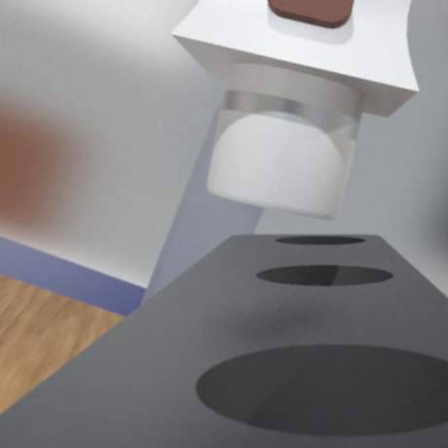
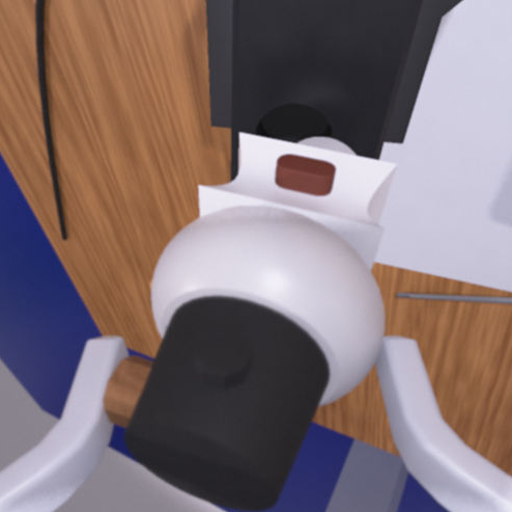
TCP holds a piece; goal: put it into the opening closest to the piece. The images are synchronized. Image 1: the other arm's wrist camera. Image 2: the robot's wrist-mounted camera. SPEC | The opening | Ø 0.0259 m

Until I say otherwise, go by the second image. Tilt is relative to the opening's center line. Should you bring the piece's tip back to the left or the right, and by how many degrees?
The left, 13°

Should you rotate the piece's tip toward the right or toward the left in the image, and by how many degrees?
Toward the left, 13°

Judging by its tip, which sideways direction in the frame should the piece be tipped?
Left

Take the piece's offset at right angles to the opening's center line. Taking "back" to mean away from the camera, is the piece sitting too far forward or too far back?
too far back

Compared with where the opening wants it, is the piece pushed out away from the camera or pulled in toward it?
Pushed out

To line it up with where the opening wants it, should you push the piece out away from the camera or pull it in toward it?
Pull in

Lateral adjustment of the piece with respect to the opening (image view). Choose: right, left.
Left
